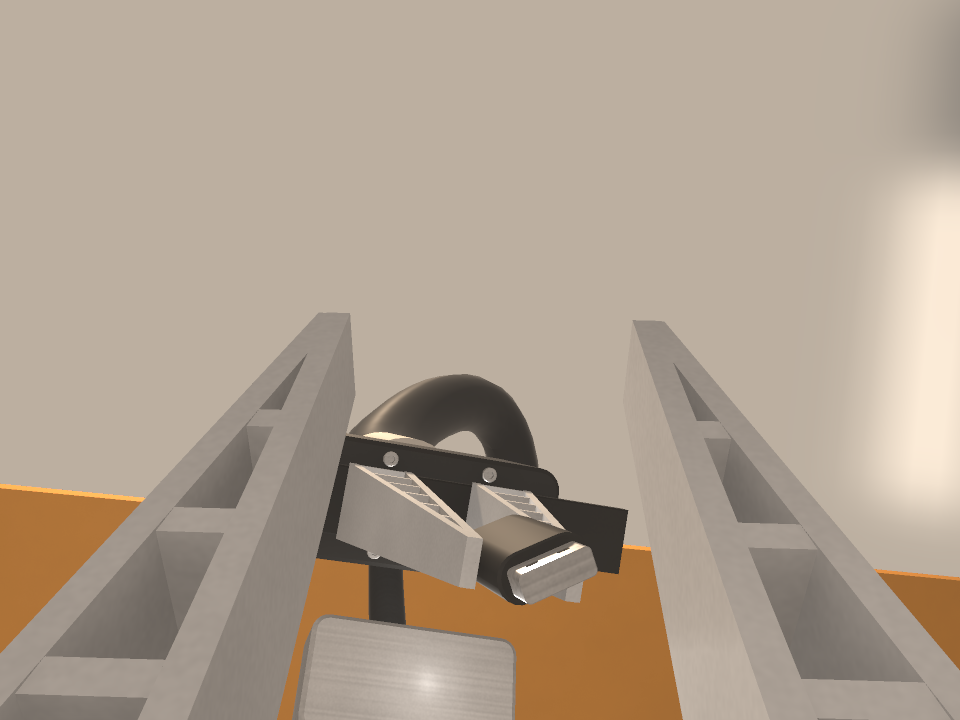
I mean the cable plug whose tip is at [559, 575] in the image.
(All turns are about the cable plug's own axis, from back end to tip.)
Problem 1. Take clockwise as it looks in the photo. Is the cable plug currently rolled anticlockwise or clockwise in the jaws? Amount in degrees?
29.1° anticlockwise
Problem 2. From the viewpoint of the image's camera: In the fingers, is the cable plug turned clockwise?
no
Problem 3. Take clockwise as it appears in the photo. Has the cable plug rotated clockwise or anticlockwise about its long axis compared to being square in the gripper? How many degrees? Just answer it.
29.1° anticlockwise
